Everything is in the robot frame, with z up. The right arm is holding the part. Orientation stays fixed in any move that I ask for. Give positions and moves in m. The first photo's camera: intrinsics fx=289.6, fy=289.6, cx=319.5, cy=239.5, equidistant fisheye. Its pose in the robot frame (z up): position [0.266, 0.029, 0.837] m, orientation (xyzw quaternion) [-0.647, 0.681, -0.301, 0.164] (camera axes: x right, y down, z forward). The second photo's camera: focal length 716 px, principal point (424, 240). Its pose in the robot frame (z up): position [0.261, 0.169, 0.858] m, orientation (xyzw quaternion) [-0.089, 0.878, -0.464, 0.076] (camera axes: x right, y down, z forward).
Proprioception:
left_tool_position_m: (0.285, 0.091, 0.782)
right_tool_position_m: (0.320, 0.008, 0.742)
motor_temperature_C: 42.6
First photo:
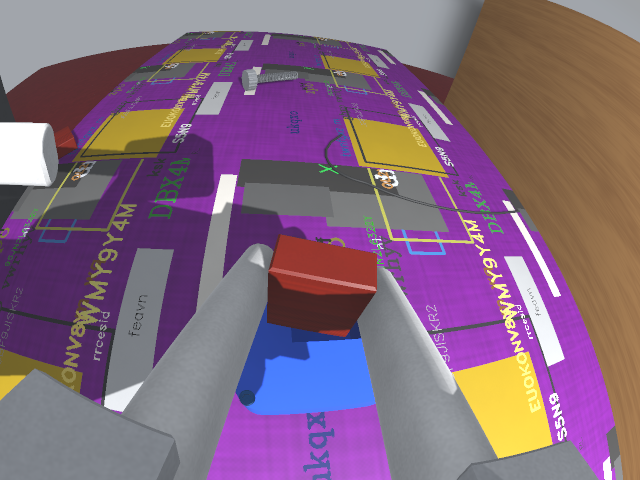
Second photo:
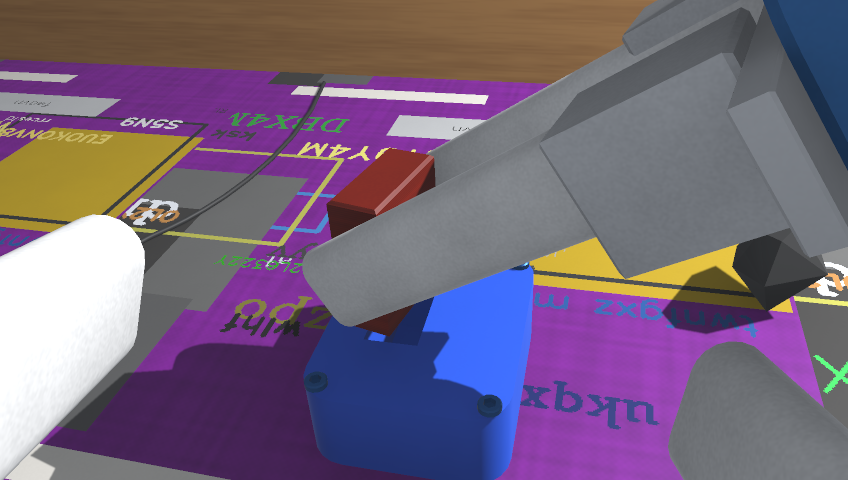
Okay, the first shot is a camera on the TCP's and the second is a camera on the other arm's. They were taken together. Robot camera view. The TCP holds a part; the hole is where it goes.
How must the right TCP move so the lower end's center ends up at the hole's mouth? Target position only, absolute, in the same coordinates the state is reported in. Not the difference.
(0.321, -0.003, 0.730)
